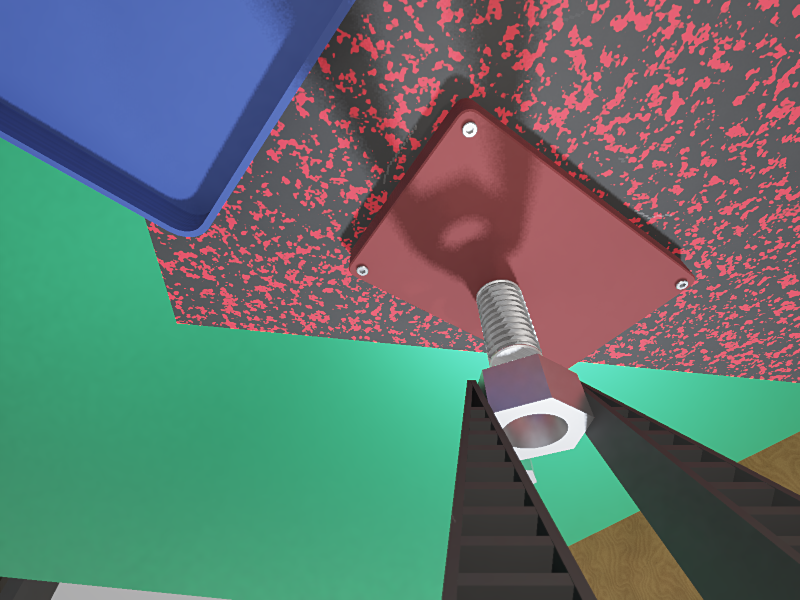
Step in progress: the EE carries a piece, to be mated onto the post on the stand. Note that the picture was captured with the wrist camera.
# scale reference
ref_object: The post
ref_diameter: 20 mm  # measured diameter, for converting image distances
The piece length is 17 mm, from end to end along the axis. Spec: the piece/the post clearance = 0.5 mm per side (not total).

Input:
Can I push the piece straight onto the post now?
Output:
Yes. It's lined up and straight, so guide it straight on.

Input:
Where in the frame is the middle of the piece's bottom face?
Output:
(522,387)

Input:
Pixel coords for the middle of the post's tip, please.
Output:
(516,363)

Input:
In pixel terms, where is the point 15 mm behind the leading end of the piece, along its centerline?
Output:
(532,426)

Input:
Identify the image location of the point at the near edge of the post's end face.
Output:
(512,348)

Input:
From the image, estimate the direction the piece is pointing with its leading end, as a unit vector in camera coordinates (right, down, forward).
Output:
[0.00, -0.67, 0.74]

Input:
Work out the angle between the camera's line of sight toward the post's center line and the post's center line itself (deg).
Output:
52 deg

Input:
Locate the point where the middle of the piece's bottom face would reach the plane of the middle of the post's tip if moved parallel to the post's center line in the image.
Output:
(515,363)
